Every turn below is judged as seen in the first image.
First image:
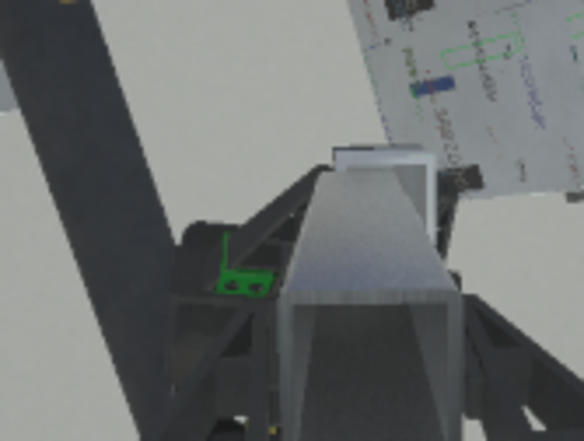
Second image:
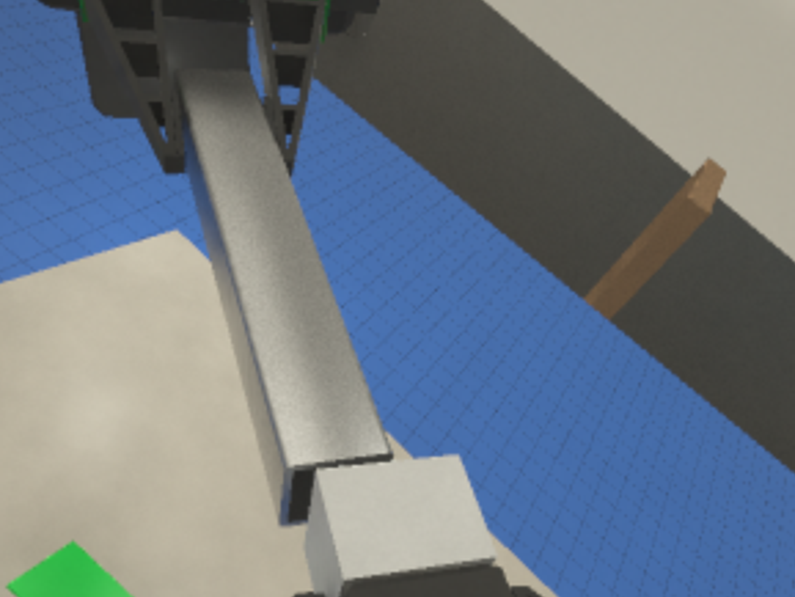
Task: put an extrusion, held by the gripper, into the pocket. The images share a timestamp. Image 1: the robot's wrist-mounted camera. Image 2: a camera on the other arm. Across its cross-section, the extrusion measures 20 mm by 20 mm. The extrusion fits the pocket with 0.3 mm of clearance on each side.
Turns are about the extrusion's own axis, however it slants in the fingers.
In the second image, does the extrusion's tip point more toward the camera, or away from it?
Toward
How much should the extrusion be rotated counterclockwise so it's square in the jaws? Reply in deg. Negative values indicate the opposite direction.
0
